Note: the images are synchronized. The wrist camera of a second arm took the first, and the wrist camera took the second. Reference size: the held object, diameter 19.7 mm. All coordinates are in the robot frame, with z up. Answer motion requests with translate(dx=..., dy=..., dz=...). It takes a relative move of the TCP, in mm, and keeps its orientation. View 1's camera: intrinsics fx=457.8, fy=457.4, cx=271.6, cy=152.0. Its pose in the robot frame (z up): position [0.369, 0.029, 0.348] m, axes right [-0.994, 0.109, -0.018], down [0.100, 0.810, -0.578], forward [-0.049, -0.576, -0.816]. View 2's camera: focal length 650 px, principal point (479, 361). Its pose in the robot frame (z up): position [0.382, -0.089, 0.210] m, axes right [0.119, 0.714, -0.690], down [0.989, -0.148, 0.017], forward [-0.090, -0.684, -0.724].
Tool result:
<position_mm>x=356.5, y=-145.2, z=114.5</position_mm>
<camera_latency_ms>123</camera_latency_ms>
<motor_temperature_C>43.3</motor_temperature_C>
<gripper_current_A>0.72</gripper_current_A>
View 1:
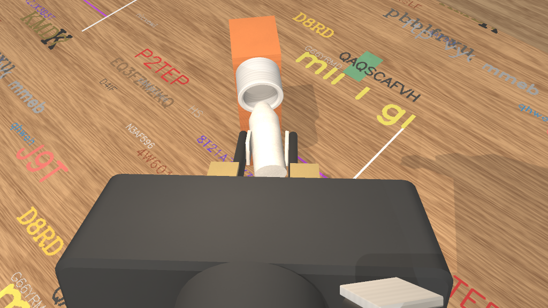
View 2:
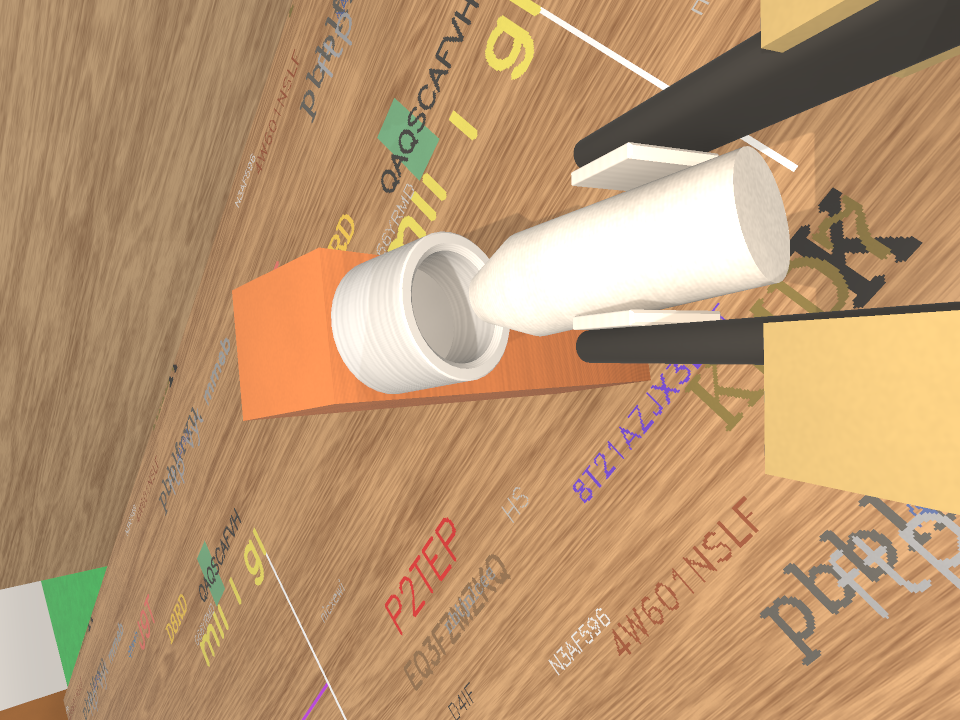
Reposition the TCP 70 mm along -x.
translate(dx=-70.0, dy=0.0, dz=0.0)
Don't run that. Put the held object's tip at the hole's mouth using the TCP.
translate(dx=0.0, dy=-7.3, dz=0.4)
